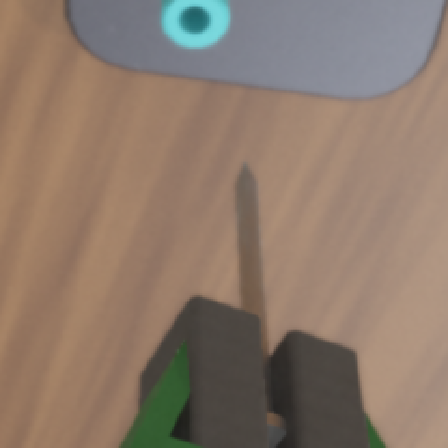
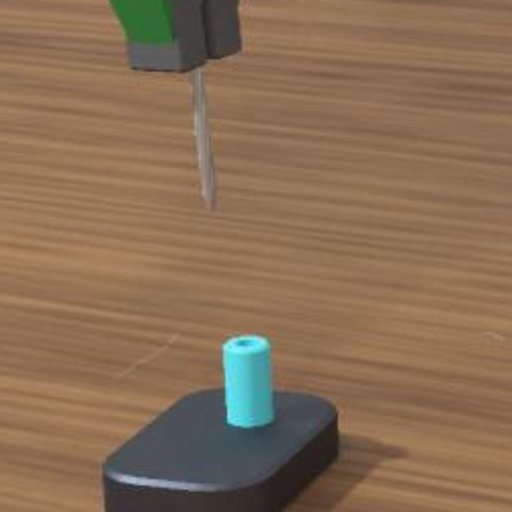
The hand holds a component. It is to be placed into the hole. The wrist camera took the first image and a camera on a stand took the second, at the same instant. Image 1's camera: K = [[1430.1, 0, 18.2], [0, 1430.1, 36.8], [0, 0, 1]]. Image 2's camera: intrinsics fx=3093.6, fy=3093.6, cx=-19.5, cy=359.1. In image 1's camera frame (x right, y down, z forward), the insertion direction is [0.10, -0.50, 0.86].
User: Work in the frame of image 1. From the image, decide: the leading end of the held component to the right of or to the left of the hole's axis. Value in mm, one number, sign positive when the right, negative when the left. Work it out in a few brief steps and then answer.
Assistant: Tip at [245, 163], hole at [194, 20]
Gap along the axis ≈ 19.3 mm
Pushed straight in, it lands at [238, 44]
Its miss has a component of 42.7 px to the right
Scale that way ≈ 10.79 px/mm
Offset = 42.7 / 10.79 = 4.0 mm
Answer: 4.0

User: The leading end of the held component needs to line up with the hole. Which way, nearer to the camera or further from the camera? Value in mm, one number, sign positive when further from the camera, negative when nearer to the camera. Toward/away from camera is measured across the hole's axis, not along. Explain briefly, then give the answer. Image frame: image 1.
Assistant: Image 1: tip at [245, 163], hole at [194, 20]
Image 2: tip at [212, 214], hole at [246, 343]
Let g be the gap along the axis, d the offset away from image 1's camera, and s the offset to the right in image 1
s ≈ 4.0 mm
In image 1 it looks 11.8 mm out along the axis: 0.49 g + 0.87 d - 0.03 s = 11.8
In image 2 it looks 17.3 mm out along the axis: 0.95 g + 0.07 d - 0.31 s = 17.3
Solving: g = 19.3 mm, d = 2.8 mm
Answer: -2.8

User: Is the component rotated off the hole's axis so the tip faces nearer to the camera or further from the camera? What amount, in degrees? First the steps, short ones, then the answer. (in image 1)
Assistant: If it were straight, the component would be seen about 35° from end-on
It's seen about 39° from end-on
Its tail end leans 39 - 35 = 4° further from the camera, so its tip points nearer to the camera
Answer: Nearer, 4°
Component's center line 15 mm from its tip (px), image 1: [252, 290]
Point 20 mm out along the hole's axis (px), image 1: [195, 140]
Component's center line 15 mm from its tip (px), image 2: [199, 104]
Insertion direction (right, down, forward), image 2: [0.08, 0.95, 0.31]
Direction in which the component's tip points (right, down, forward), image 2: [0.14, 0.95, 0.29]
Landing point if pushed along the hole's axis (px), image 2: [220, 352]

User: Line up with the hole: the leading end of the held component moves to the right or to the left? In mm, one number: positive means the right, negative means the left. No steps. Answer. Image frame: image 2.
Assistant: 3.6

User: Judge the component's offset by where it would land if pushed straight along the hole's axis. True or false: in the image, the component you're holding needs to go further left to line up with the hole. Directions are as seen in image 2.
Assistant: False
